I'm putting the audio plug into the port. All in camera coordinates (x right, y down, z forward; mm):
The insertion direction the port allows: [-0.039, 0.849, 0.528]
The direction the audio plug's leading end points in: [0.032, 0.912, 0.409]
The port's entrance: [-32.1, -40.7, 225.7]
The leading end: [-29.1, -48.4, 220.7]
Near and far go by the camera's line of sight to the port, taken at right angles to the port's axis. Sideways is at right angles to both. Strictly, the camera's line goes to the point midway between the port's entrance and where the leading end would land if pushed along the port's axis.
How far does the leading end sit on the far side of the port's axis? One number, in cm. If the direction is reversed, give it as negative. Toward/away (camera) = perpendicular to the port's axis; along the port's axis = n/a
-0.05
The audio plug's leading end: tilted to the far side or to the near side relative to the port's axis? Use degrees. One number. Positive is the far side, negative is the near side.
-8
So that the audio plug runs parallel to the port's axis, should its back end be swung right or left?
right
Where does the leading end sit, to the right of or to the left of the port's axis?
right
